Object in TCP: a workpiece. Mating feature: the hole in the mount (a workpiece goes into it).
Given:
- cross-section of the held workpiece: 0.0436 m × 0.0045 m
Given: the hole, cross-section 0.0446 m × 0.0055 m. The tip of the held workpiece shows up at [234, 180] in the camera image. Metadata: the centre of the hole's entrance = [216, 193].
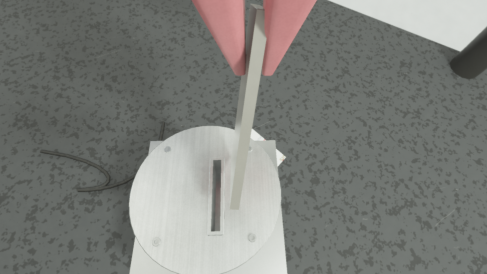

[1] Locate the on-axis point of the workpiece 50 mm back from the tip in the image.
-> [245, 97]

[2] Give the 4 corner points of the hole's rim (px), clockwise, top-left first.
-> [213, 159], [221, 159], [220, 231], [210, 231]

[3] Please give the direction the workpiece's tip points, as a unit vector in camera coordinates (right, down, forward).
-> [-0.15, 0.87, 0.47]

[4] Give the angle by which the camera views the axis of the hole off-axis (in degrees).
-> 13.5°

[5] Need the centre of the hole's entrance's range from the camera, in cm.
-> 16.3 cm

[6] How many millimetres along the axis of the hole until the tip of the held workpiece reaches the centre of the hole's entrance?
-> Unclear when looking along the axis: roughly 8 to 25 mm. A look from the side would settle it.

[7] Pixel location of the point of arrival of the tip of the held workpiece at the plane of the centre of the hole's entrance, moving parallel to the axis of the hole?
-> [234, 189]

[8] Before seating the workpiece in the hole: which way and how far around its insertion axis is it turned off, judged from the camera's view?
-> clockwise 2.8°

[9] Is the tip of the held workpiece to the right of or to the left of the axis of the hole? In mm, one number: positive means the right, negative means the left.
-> 11.1

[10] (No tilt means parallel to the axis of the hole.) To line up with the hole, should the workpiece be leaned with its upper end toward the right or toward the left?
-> Its upper end should be leaned toward the left.

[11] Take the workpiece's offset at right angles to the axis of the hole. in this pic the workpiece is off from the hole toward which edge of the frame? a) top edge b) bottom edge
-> a

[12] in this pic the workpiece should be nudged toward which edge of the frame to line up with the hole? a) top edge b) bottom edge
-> b

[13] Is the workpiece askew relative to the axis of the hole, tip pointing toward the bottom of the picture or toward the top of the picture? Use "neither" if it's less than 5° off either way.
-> Down

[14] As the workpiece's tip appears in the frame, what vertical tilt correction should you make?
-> Tip tilted up
